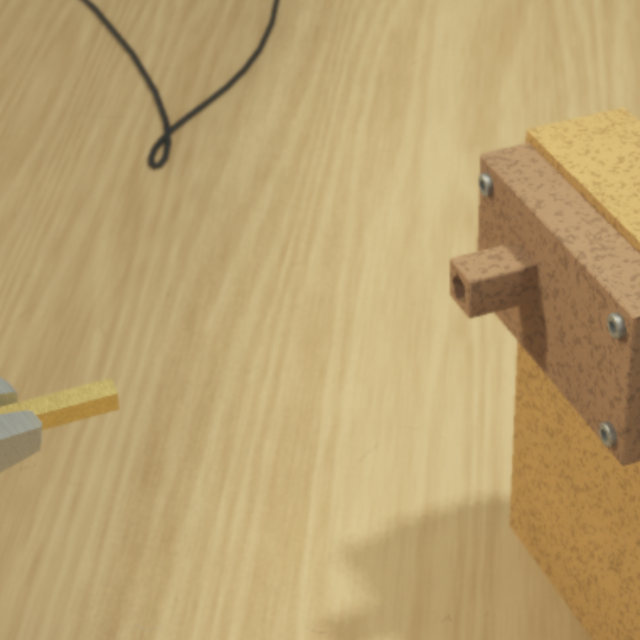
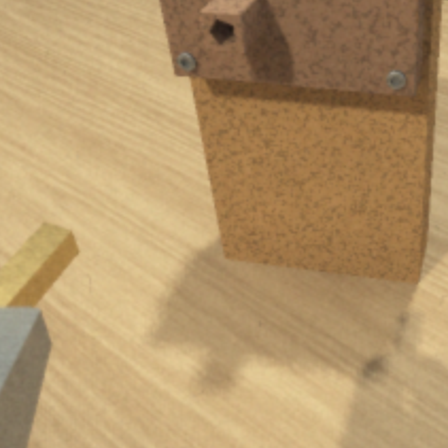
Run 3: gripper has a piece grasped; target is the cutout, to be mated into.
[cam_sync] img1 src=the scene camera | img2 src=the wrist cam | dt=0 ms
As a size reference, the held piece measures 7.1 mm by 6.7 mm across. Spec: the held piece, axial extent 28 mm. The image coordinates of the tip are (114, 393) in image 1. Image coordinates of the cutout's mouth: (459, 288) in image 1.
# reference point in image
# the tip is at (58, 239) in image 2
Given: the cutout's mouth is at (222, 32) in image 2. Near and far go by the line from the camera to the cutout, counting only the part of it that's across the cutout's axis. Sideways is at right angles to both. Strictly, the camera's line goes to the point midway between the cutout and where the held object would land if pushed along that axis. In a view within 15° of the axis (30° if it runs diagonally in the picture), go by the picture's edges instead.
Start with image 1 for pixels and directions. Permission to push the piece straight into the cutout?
Not yet. Shift the piece 3.5 mm up in the image and 4.1 mm away from the camera. Then guide it straight in.
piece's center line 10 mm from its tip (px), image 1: (69, 405)
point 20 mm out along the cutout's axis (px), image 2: (191, 65)
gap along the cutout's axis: 85.3 mm
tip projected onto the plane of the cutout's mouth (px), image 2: (242, 35)
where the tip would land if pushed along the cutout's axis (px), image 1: (469, 301)
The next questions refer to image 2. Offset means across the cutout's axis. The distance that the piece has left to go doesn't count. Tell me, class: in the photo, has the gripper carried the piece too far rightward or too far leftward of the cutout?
It has carried it too far rightward.
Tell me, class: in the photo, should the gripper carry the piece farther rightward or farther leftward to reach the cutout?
It should carry it farther leftward.
